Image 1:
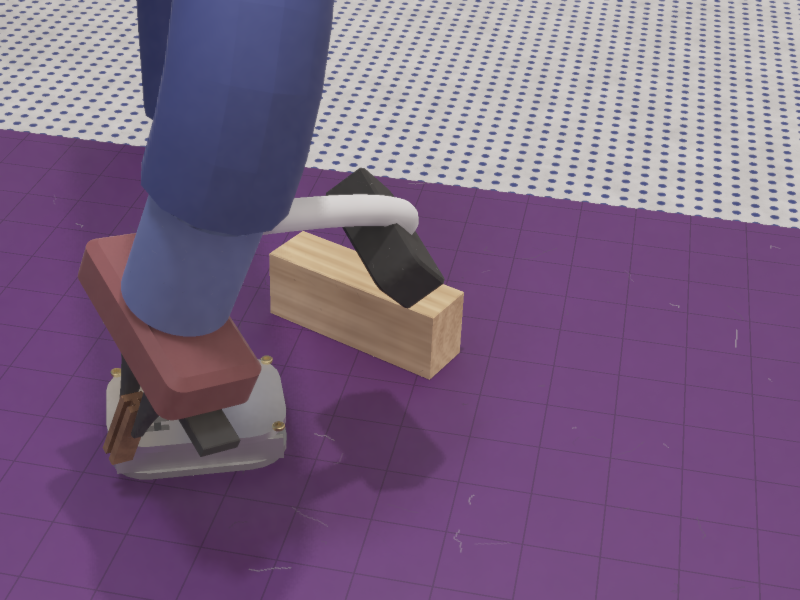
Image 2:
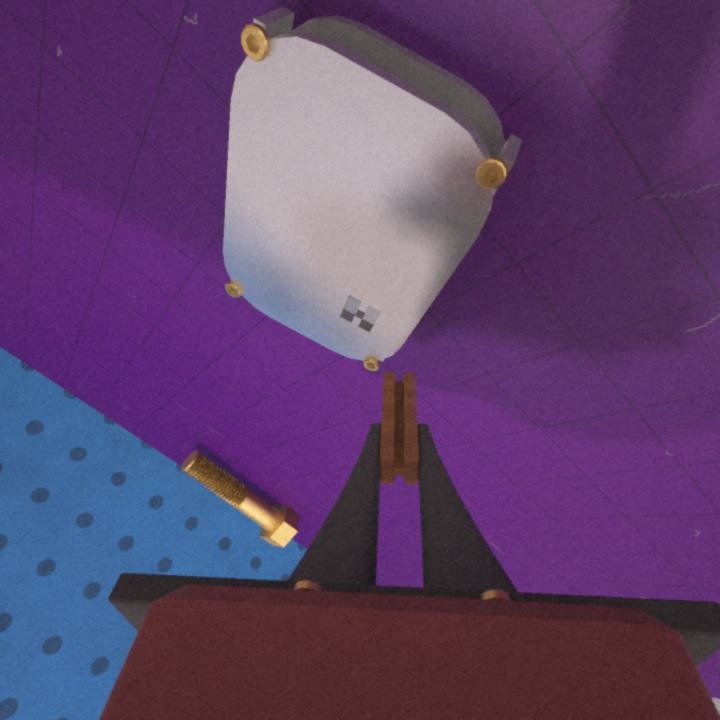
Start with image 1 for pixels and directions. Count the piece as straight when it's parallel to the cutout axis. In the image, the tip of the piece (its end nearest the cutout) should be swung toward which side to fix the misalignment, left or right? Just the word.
right
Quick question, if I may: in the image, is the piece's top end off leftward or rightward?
It is off 17° rightward.
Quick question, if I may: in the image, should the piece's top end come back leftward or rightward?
It should come back 17° leftward.
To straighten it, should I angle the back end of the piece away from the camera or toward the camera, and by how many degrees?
Away from the camera, 13 degrees
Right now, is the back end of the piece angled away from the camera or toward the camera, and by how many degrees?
Toward the camera, 13 degrees
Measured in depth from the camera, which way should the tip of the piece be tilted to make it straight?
Toward the camera
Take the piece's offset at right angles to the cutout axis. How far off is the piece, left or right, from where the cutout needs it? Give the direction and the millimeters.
20 mm left
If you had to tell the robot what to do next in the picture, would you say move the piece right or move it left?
I'd say move it right.
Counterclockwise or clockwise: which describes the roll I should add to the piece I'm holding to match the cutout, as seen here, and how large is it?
Clockwise, 25°.
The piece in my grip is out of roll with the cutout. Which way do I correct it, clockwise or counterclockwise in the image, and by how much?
Clockwise, by 25°.
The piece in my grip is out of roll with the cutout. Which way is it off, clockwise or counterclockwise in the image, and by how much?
Counterclockwise, by 25°.
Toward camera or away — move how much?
23 mm away from the camera.
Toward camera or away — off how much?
23 mm toward the camera.
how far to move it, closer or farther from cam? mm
farther, 23 mm
